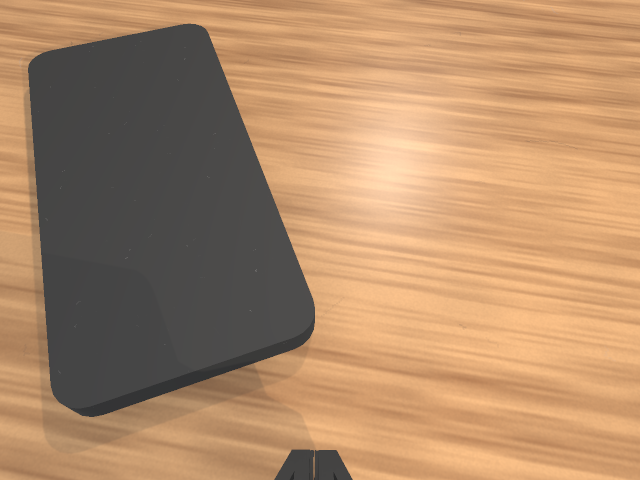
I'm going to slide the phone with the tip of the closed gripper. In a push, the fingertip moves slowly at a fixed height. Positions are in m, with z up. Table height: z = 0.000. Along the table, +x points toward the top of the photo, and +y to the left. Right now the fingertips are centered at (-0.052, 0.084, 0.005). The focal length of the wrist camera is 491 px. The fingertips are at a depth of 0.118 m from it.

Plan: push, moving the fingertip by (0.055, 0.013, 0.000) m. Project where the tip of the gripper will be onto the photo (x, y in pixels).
(271, 270)

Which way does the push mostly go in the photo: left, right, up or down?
up

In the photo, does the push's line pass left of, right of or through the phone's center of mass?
Right of it

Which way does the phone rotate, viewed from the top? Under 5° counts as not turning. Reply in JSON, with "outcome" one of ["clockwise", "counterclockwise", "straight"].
{"outcome": "counterclockwise"}

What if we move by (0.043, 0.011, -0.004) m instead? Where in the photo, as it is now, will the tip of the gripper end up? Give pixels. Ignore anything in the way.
(278, 315)
